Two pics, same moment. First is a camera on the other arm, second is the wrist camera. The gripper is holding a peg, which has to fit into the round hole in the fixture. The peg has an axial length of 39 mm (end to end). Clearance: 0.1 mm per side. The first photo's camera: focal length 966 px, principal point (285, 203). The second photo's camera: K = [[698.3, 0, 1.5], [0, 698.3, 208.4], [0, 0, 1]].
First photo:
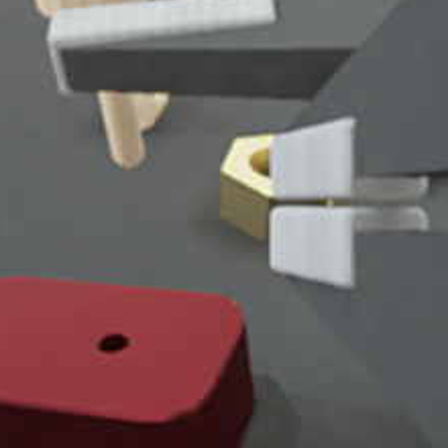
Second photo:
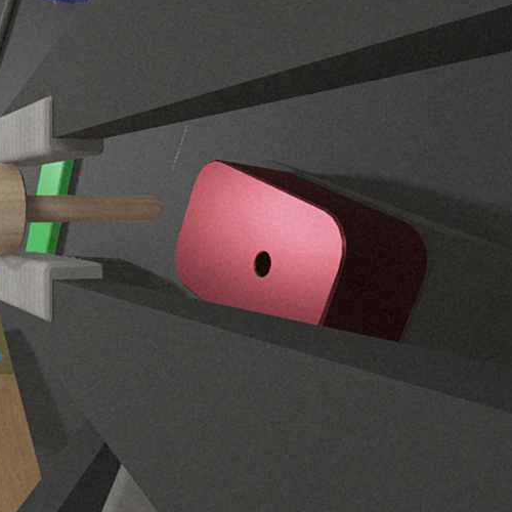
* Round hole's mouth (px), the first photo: (113, 342)
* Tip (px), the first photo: (131, 164)
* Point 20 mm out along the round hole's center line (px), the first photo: (91, 241)
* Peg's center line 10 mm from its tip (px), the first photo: (119, 110)
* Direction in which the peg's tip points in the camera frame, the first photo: [0.07, 0.78, 0.62]
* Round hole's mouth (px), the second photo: (262, 263)
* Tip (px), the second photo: (160, 208)
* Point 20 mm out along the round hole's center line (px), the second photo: (176, 252)
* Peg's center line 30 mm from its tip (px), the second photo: (6, 208)
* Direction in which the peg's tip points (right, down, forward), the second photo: [0.96, 0.00, 0.29]
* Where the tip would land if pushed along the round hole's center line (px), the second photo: (289, 227)
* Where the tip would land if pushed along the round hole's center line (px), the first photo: (158, 309)
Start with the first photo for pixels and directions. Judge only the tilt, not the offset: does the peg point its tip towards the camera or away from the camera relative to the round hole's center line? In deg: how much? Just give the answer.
Away, 7 deg
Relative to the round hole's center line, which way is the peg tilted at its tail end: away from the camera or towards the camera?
Towards
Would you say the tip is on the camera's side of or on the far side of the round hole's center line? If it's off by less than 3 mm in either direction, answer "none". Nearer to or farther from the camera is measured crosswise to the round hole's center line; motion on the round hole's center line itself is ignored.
Far side
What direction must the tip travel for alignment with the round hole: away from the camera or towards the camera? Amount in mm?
Towards, 6.2 mm
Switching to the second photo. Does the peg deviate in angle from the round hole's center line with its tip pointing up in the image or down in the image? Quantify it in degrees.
Up, 8 deg
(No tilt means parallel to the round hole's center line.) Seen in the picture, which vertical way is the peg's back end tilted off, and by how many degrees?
Down, 8°
